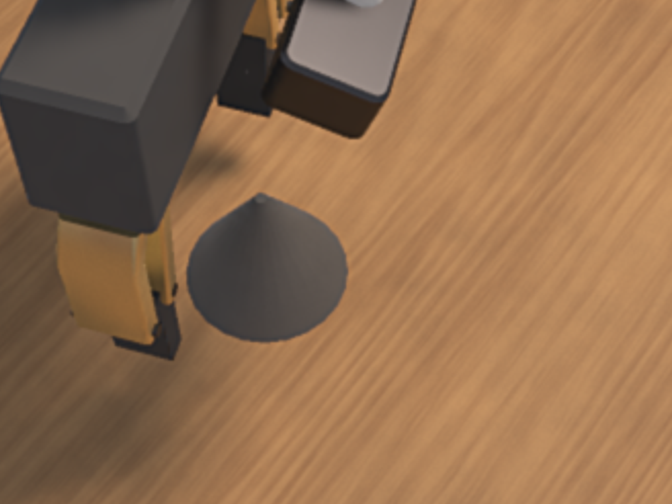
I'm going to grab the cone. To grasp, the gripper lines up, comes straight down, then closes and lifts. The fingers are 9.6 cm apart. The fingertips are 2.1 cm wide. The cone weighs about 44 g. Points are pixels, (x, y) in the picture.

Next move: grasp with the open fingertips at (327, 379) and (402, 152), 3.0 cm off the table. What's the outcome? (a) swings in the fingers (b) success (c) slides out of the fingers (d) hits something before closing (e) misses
e
